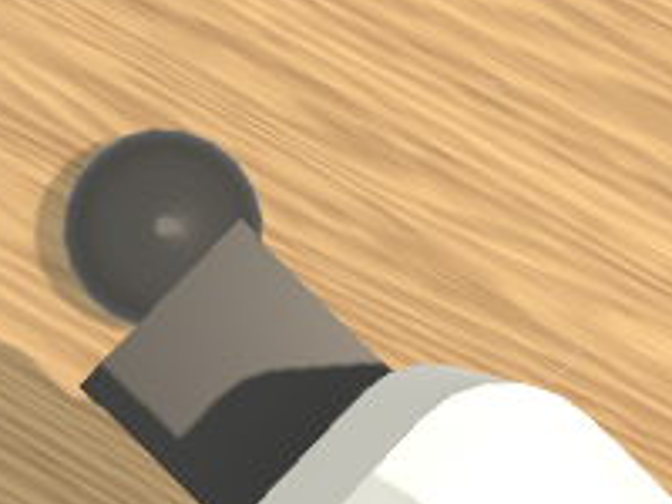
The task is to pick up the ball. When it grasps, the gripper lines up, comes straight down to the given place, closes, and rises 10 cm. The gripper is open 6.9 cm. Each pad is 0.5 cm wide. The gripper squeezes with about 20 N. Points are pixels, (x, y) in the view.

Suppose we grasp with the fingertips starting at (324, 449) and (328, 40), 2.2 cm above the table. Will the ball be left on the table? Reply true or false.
true
